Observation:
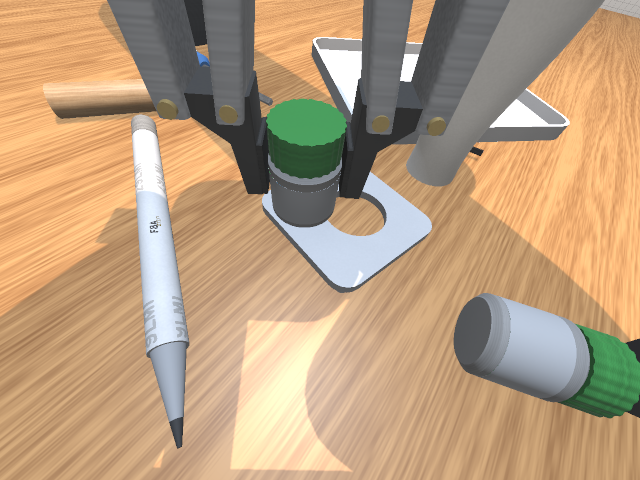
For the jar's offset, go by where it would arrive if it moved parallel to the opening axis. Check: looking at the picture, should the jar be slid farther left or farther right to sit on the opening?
Farther right
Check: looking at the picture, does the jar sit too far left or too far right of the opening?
Too far left
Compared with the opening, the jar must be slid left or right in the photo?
Right
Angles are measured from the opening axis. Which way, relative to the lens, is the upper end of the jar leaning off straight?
Toward the lens
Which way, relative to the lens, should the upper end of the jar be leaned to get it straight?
Away from the lens
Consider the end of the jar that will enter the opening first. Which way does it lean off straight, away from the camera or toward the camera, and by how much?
Away from the camera, 4°
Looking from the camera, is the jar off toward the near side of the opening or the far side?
Near side
